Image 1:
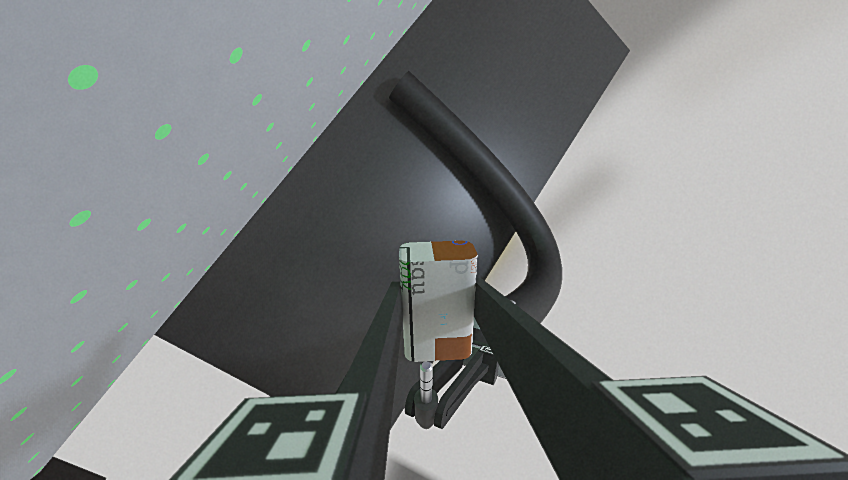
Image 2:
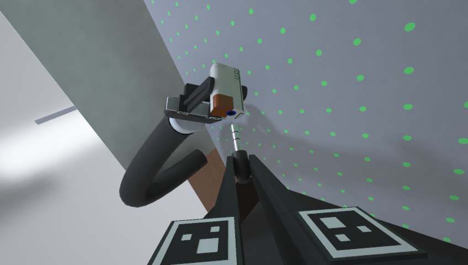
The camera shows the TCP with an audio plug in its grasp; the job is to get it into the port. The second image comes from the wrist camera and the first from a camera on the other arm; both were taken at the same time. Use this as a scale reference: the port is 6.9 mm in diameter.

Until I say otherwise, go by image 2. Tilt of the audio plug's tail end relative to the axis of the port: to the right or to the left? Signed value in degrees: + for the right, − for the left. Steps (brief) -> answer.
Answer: Tip at [233, 124]
50 mm back along its center line: [243, 176]
If it were straight, that would be at [238, 178]
The difference has a component of 5.2 px to the right
At about 1.23 px/mm, that's 5.2 / 1.23 = 4.2 mm
Its tail end leans asin(4.2 / 50) = 5° that way, so its tip points to the left
So: 5

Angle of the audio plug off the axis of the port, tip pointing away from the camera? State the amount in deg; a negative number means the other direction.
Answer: 8

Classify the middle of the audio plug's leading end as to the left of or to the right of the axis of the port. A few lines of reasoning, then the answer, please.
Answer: Tip at [233, 124], port at [231, 113]
Gap along the axis ≈ 12.0 mm
Pushed straight in, it lands at [233, 113]
Its miss has a component of 1.9 px to the right
Scale that way ≈ 1.03 px/mm
Offset = 1.9 / 1.03 = 1.8 mm
So: Right

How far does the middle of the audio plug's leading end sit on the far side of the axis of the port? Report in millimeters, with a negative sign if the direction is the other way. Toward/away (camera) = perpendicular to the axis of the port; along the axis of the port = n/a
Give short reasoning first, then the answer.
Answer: Image 2: tip at [233, 124], port at [231, 113]
Image 1: tip at [426, 365], port at [430, 345]
Let g be the gap along the axis, d the offset away from image 2's camera, and s the offset to the right in image 2
s ≈ 1.8 mm
In image 2 it looks 11.1 mm out along the axis: 0.87 g + 0.5 d = 11.1
In image 1 it looks -2.3 mm across the axis (right is positive): -0.43 d - 0.91 s = -2.3
Solving: g = 11.9 mm, d = 1.5 mm
So: 1.5
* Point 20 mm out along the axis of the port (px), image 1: [430, 376]
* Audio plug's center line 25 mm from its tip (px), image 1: [426, 393]
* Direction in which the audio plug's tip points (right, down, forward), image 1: [0.00, -0.83, -0.56]
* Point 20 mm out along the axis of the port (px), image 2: [232, 132]
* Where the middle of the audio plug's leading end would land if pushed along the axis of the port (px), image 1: [425, 346]

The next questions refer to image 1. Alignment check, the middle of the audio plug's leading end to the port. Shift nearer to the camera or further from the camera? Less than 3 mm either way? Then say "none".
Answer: none
